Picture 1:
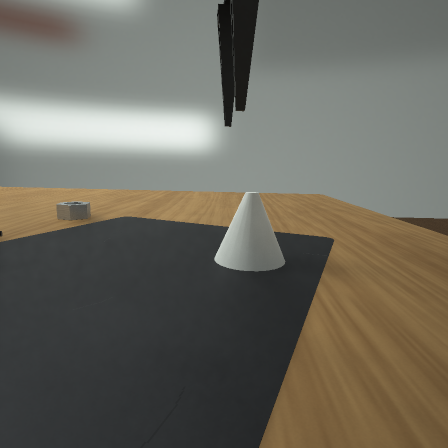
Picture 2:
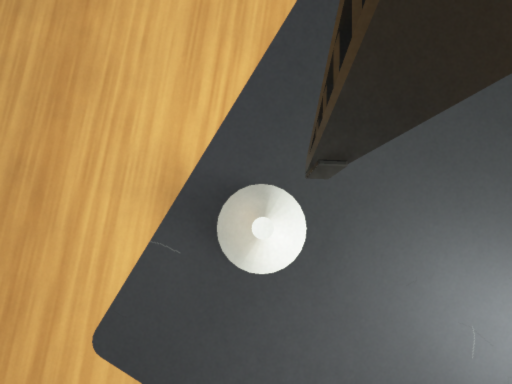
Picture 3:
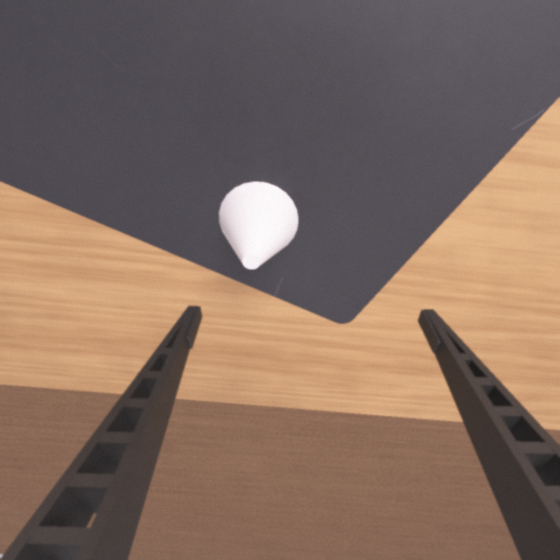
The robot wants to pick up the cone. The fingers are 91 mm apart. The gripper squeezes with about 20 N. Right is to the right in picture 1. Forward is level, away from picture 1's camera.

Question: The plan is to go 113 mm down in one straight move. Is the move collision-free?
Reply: No
